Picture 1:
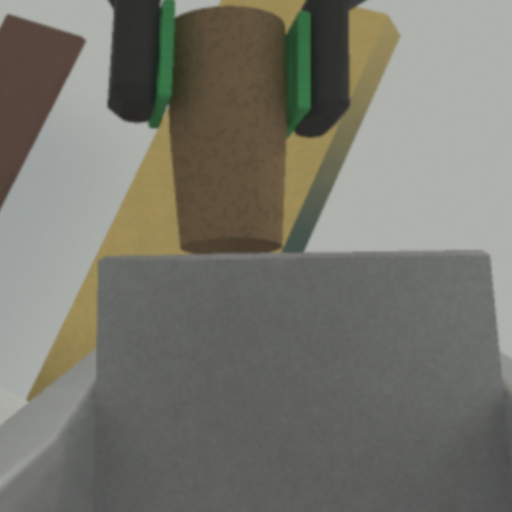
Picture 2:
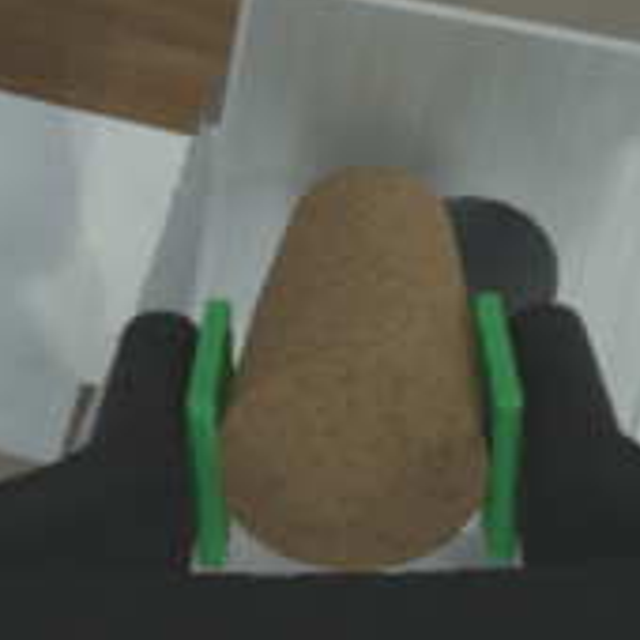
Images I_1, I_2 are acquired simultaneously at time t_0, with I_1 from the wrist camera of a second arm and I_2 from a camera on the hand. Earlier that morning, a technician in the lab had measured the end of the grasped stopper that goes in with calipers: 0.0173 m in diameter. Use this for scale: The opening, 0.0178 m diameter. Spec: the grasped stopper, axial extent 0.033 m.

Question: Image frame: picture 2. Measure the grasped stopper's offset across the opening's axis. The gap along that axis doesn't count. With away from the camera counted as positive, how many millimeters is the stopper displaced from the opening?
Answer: -7.4 mm
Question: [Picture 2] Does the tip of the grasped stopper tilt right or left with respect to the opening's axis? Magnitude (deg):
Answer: 0°
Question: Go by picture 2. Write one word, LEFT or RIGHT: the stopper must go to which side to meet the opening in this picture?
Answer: RIGHT
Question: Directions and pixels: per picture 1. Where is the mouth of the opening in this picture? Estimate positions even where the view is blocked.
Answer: (304, 280)
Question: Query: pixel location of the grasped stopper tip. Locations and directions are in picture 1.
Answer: (231, 247)
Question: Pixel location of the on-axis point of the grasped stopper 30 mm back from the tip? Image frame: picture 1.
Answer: (225, 50)
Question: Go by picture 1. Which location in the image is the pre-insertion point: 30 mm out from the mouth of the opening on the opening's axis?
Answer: (295, 71)
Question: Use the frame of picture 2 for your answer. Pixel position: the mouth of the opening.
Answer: (465, 280)
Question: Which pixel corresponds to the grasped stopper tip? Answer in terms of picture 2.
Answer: (370, 239)
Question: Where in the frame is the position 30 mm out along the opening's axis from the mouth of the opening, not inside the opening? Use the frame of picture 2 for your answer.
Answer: (477, 474)
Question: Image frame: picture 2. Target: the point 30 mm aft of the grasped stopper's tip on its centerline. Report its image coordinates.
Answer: (352, 441)
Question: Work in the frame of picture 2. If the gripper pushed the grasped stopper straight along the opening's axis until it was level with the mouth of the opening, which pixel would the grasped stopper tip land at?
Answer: (372, 211)
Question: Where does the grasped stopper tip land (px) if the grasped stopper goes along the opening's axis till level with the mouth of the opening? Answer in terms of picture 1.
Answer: (231, 287)
